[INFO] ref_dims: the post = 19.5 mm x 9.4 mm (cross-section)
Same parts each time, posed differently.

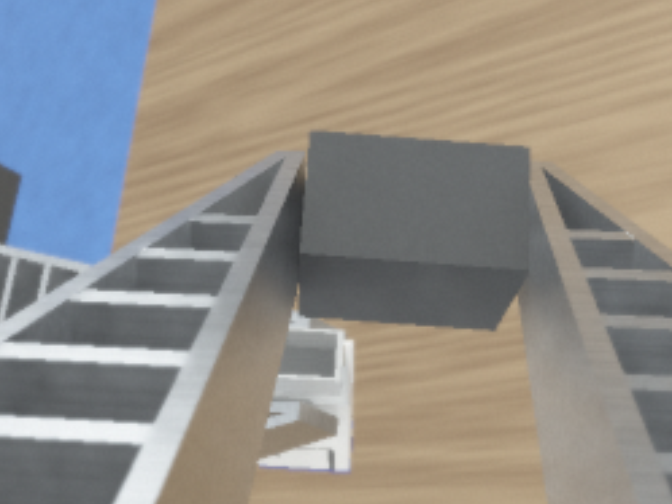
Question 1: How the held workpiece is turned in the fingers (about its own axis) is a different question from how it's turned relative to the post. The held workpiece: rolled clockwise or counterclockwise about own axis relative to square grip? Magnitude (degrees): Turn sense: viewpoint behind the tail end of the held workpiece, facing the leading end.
0.0 deg
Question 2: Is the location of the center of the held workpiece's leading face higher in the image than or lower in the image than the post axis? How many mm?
lower, 5 mm
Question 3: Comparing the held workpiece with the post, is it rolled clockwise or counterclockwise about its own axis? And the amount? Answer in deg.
0.0 deg
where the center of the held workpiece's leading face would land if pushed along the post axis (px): (385, 381)

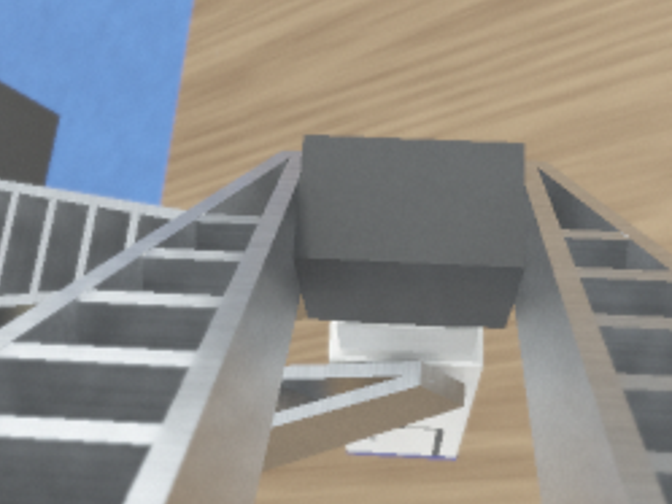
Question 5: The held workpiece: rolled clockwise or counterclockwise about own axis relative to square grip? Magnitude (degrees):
0.0 deg
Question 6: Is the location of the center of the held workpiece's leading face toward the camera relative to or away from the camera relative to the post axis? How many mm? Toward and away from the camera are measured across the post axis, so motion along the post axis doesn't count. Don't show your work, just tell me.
0 mm
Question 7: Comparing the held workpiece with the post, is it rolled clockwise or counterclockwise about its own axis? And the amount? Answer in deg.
0.0 deg
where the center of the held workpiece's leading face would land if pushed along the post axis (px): (407, 297)

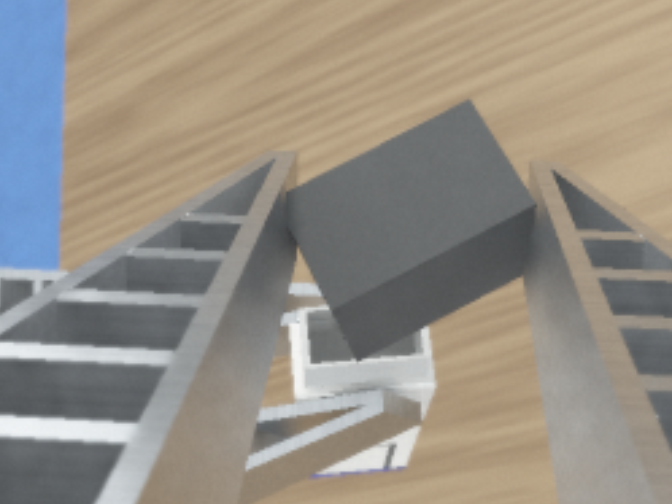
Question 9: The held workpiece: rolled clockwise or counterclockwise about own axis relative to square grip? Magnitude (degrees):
counterclockwise, 30.0 deg
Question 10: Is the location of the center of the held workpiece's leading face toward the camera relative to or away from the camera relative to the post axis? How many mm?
away, 1 mm
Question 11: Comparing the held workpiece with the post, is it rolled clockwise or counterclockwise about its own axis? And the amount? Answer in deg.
counterclockwise, 20.8 deg
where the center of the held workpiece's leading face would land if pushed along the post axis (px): (403, 330)

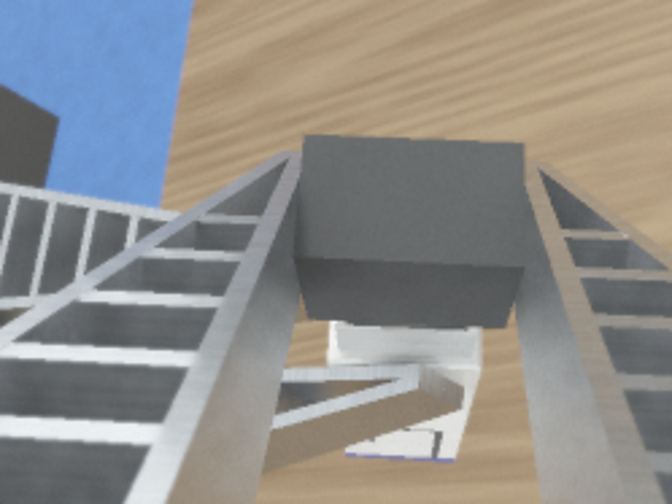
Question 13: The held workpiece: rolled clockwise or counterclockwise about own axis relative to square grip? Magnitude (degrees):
0.0 deg
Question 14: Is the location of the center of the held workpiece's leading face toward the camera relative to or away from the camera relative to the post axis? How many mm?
0 mm
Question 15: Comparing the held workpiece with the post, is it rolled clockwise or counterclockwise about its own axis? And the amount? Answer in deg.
0.0 deg
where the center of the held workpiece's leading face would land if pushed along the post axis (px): (406, 299)

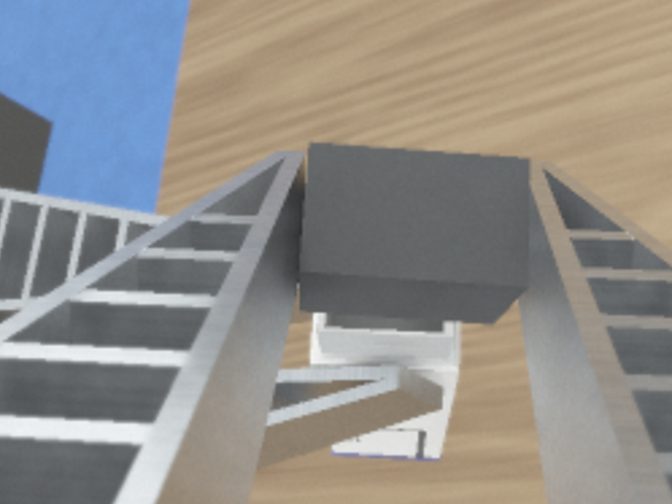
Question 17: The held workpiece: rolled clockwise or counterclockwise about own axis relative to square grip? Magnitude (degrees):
clockwise, 0.3 deg
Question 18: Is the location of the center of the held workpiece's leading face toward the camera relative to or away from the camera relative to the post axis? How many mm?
0 mm
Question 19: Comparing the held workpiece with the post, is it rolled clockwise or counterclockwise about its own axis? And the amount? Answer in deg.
0.0 deg
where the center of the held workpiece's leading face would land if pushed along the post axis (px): (398, 300)

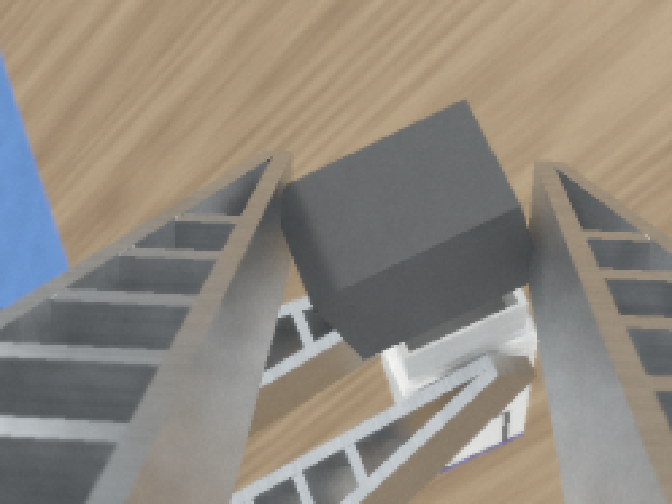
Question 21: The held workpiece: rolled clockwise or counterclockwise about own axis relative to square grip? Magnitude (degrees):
counterclockwise, 24.8 deg
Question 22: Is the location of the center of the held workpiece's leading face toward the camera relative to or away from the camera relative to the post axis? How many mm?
toward, 1 mm
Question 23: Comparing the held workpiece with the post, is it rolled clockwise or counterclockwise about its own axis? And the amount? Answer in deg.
clockwise, 2.2 deg
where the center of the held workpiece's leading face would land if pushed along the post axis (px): (435, 310)
